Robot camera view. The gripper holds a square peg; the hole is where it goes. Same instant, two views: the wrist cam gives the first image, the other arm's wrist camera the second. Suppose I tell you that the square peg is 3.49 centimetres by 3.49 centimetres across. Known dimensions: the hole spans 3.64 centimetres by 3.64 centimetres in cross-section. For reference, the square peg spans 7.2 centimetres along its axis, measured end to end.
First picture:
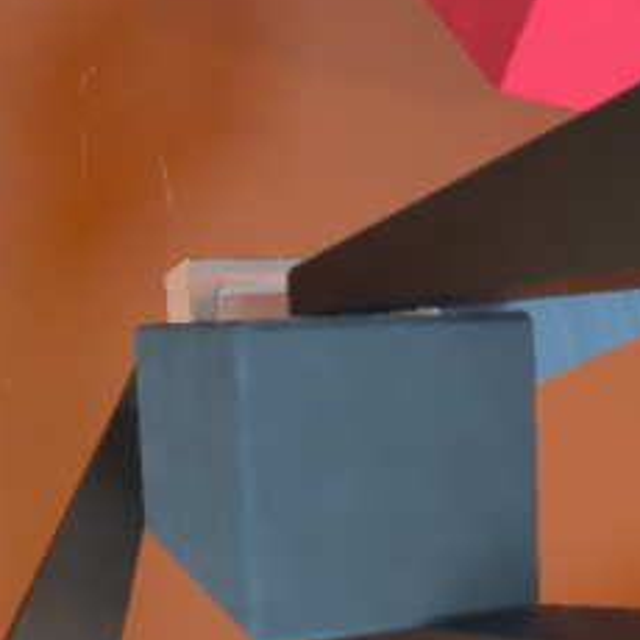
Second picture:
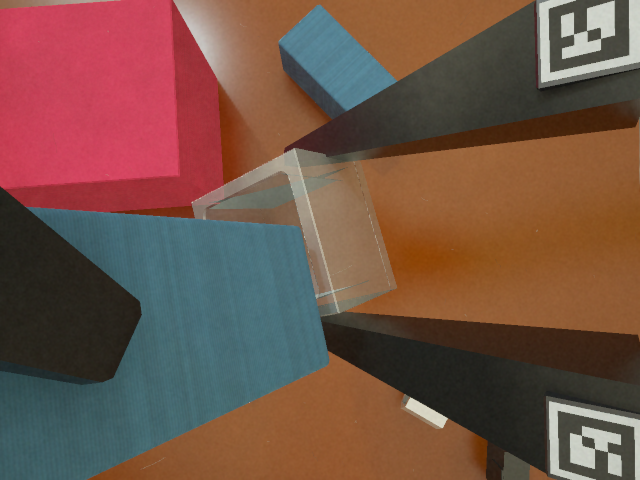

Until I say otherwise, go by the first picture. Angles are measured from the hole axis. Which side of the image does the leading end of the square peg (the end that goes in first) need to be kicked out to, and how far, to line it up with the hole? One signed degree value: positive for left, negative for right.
-4.5°

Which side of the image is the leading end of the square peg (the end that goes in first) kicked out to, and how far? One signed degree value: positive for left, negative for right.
4.5°

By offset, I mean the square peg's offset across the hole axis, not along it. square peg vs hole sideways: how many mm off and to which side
15.8 mm, left

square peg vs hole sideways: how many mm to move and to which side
15.8 mm, right

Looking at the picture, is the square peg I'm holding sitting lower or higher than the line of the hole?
lower
